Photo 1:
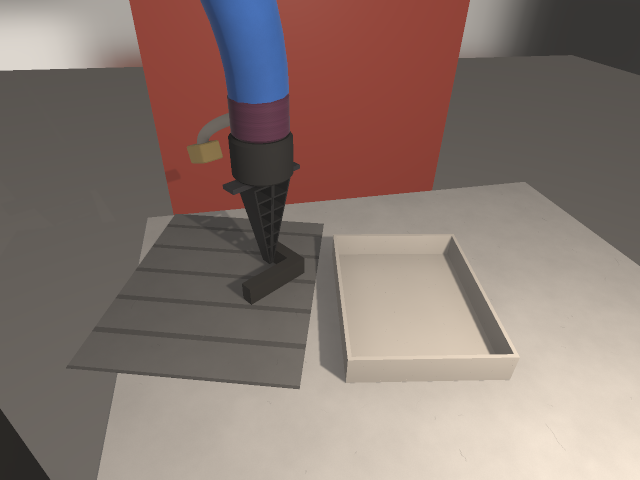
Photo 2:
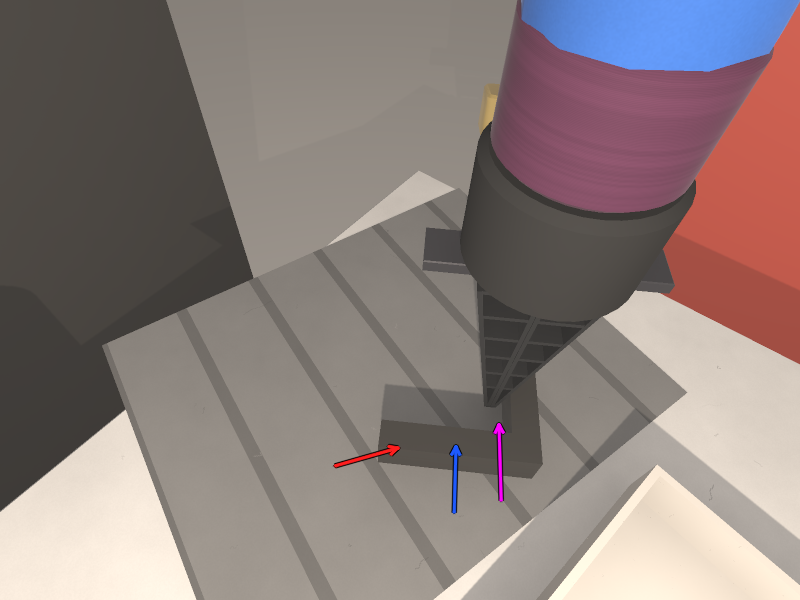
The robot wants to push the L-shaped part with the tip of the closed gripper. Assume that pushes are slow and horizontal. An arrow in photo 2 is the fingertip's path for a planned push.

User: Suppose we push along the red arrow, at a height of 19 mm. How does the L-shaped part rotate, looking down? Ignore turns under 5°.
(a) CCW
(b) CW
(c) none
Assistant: c

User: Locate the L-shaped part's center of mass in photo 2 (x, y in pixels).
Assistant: [482, 428]
